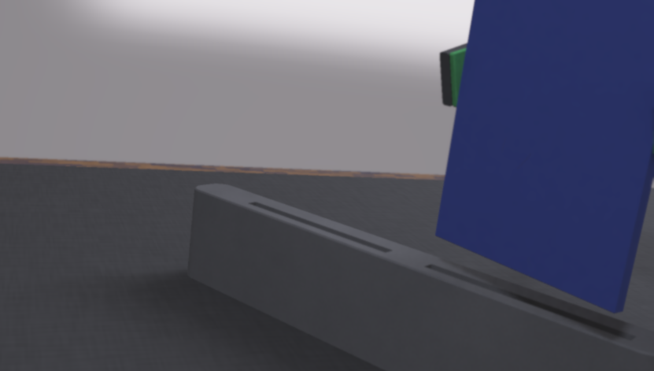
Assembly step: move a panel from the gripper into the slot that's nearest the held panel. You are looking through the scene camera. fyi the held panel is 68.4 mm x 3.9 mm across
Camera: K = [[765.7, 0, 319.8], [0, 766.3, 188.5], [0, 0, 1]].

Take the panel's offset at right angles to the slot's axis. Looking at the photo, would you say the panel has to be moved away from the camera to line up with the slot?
Yes

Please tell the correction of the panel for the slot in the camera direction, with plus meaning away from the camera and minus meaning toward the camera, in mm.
+5.9 mm

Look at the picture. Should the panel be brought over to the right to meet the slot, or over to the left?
right
